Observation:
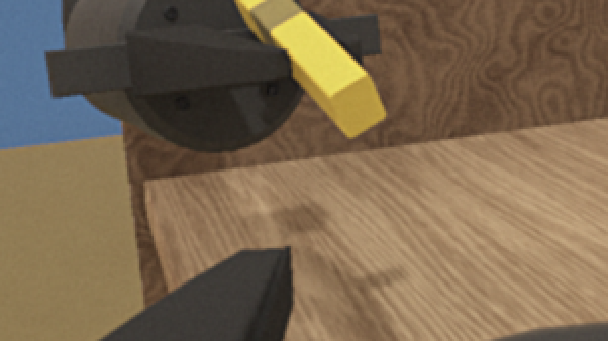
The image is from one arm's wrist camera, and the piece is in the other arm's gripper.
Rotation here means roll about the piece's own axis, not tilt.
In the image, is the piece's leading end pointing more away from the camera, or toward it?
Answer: Toward
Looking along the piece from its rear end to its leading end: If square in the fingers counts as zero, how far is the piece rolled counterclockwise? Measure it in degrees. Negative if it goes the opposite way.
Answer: -26
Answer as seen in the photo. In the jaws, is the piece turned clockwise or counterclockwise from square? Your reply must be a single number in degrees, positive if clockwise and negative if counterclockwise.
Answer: -26
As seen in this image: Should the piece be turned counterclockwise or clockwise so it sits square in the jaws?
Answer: Clockwise
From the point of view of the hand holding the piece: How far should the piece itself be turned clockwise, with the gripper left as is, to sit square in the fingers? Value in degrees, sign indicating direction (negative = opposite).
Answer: -26
